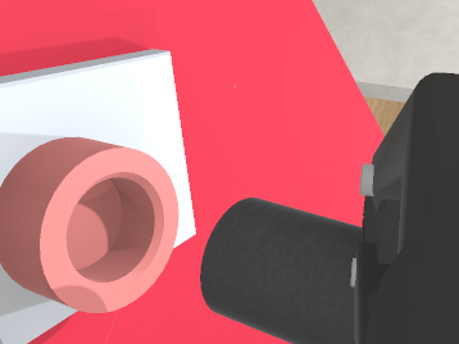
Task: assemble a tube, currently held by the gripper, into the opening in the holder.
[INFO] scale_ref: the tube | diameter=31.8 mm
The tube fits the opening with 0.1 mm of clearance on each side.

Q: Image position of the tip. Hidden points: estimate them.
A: (242, 256)
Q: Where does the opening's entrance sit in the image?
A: (119, 232)
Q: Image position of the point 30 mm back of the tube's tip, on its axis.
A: (344, 291)
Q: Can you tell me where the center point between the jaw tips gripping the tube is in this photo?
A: (397, 287)
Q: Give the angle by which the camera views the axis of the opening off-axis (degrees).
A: 45°
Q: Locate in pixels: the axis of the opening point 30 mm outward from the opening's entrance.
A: (201, 257)
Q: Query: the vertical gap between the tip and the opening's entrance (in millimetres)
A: 43.6 mm
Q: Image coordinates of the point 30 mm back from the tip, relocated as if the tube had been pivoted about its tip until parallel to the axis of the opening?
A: (346, 288)
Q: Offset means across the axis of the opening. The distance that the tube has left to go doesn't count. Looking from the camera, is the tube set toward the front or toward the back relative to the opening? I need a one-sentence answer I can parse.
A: It is set toward the front.
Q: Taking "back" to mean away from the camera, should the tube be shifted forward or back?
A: back
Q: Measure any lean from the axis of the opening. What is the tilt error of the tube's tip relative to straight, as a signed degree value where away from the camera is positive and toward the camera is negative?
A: +2°
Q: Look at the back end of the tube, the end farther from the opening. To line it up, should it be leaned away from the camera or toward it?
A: Away
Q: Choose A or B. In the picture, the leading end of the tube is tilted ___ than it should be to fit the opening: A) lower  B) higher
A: B
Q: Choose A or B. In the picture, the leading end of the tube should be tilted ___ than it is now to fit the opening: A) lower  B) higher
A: A
